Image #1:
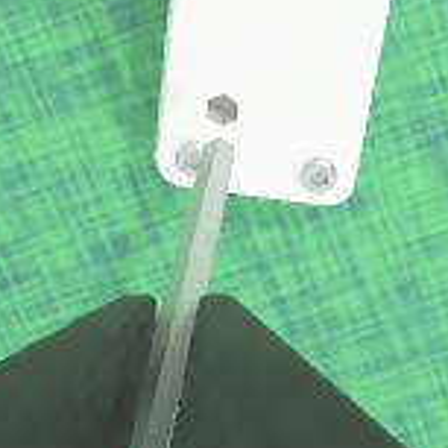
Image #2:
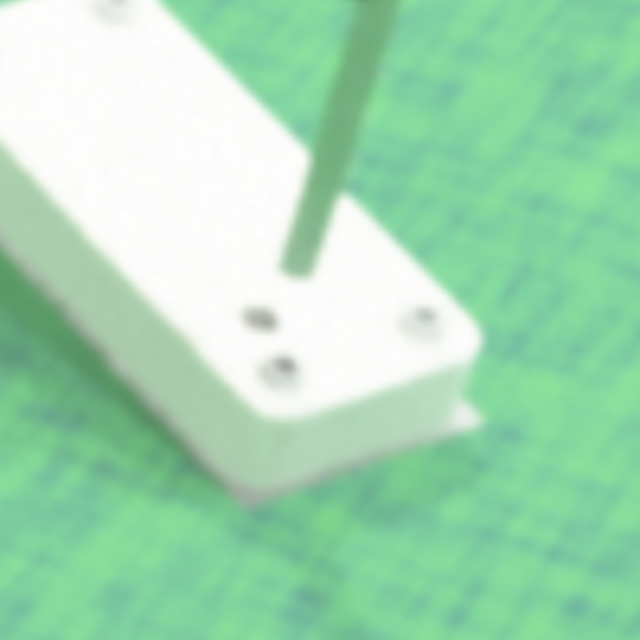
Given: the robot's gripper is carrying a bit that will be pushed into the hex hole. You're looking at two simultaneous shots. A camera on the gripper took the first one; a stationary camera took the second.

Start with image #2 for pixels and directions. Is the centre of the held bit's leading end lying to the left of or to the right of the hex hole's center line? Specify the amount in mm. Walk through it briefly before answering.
Leading end at [296, 270], hex hole at [259, 318]
Gap along the axis ≈ 8.4 mm
Pushed straight in, it lands at [276, 331]
Its miss has a component of 20.0 px to the right
Scale that way ≈ 9.87 px/mm
Offset = 20.0 / 9.87 = 2.0 mm
So: 2.0 mm right

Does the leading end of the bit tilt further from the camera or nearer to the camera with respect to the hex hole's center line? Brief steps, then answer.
Leading end at [296, 270]
30 mm back along its center line: [364, 49]
If it were straight, that would be at [370, 41]
The difference has a component of 9.4 px nearer to the camera
At about 6.32 px/mm, that's 9.4 / 6.32 = 1.5 mm
Its rear end leans asin(1.5 / 30) = 3° that way, so its leading end points further from the camera
So: Further

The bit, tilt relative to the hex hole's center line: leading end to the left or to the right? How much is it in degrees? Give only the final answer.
1° right

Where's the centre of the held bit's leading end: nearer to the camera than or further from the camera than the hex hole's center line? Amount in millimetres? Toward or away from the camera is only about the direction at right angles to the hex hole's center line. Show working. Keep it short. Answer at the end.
Image #2: leading end at [296, 270], hex hole at [259, 318]
Image #1: leading end at [219, 150], hex hole at [222, 110]
Let g be the gap along the axis, d the offset away from image #2's camera, and s the offset to the right in image #2
s ≈ 2.0 mm
In image #2 it looks 5.7 mm out along the axis: 0.77 g + 0.64 d = 5.7
In image #1 it looks 5.5 mm out along the axis: 0.42 g - 0.61 d + 0.67 s = 5.5
Solving: g = 8.3 mm, d = -1.1 mm
So: 1.1 mm nearer

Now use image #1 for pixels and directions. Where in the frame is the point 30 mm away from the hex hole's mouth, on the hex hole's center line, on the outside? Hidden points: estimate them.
[206, 211]

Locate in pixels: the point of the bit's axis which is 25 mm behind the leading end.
[197, 245]

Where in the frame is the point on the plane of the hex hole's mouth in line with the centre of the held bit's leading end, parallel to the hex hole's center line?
[223, 125]
